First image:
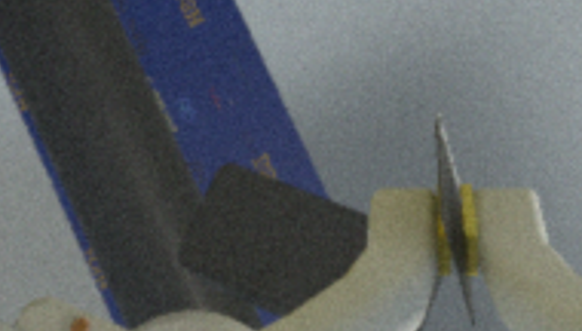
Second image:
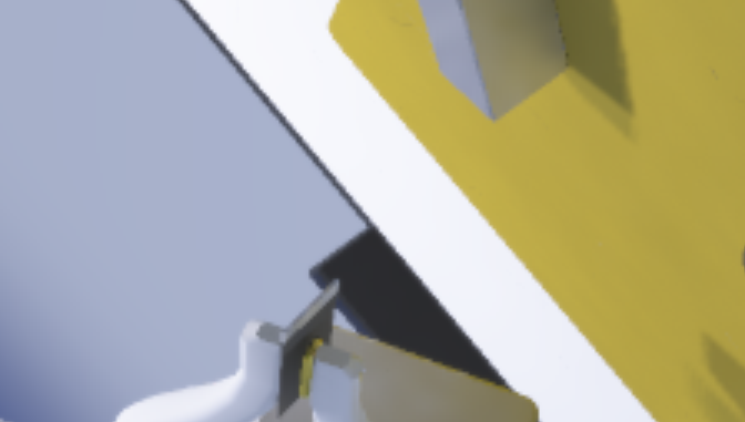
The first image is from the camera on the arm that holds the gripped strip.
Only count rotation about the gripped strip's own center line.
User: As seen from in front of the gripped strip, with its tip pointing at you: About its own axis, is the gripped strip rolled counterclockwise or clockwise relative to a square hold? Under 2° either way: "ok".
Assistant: Clockwise
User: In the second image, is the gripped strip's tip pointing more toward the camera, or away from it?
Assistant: Toward
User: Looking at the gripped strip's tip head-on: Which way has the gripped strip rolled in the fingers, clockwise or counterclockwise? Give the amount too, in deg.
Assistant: 16° clockwise
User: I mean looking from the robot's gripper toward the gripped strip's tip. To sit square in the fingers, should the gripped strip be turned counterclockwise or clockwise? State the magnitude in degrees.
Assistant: 16° clockwise
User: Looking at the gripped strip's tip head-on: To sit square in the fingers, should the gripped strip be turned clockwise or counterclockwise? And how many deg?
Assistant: 16° counterclockwise
